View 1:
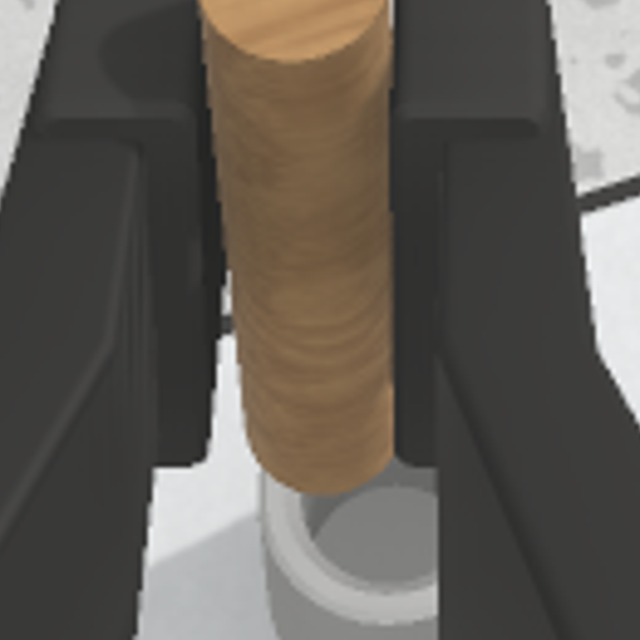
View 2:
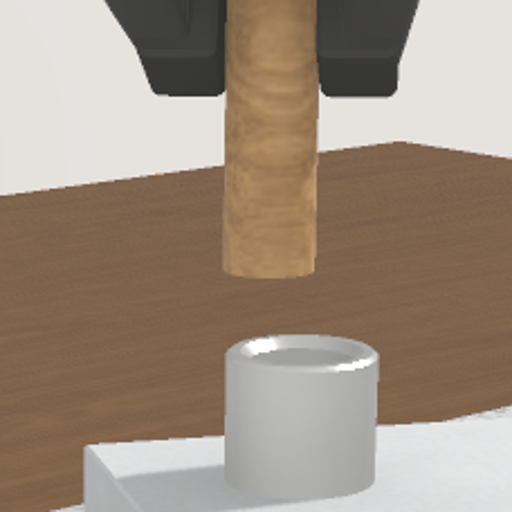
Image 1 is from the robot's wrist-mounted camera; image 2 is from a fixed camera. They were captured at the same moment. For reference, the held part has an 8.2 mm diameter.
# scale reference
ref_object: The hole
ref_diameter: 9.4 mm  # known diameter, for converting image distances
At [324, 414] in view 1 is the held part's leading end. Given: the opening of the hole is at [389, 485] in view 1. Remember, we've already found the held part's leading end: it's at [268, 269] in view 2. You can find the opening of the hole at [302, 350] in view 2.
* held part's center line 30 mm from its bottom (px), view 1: [303, 116]
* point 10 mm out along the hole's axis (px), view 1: [385, 399]
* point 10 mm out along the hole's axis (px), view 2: [304, 240]
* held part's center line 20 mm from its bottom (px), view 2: [272, 42]
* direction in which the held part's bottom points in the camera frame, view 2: [0.01, 0.95, 0.32]
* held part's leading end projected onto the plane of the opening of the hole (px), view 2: [267, 348]
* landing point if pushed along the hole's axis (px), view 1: [329, 476]
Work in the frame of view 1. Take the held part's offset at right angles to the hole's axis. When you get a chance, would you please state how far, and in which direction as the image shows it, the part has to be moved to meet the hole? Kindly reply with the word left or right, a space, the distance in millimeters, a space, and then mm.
right 3.1 mm
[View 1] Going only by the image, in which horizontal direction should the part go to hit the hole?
Rightward
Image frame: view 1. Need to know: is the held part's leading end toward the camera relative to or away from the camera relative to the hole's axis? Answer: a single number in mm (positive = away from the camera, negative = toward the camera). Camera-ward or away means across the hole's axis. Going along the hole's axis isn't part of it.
0.8
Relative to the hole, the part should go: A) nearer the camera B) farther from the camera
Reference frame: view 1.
A
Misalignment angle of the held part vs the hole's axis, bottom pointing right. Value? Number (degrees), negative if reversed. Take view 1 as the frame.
0
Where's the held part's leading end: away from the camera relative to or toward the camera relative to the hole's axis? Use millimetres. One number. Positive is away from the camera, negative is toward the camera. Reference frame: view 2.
0.6
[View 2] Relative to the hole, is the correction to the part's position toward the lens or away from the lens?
Toward the lens
